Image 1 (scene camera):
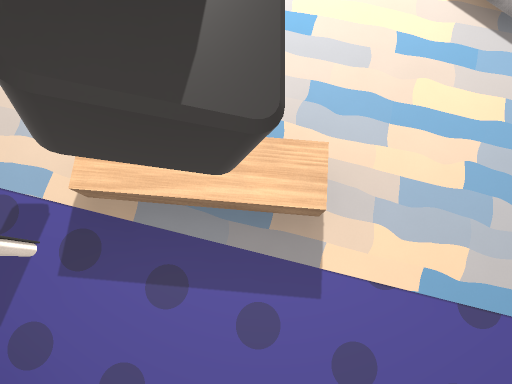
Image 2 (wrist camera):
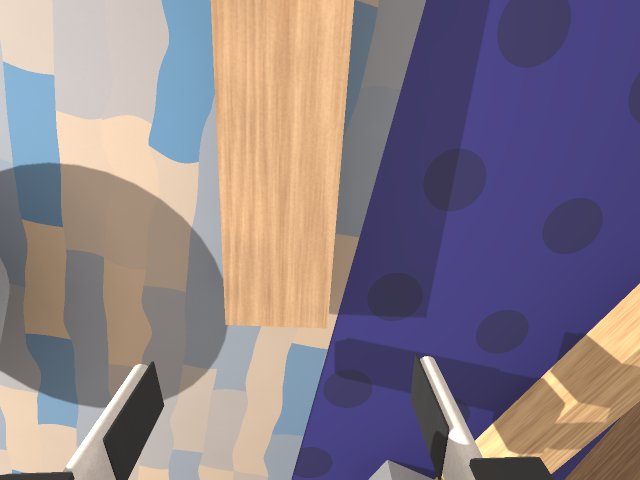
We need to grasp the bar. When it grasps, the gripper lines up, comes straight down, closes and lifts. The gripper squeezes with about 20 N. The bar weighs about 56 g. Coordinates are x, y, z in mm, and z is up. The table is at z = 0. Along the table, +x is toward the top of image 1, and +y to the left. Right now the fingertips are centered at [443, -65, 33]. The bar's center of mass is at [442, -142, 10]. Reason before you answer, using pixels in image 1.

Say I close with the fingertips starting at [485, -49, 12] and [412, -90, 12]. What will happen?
Open fingertips: [40, 96] and [99, 225]
Their height above the table: 12 mm
Way in: clear.
The fingers overlap it by 8 mm from their tips.
They meet a corner or a slope.
That's too steep for friction to hold.
Answer: It slips out as the fingers close.
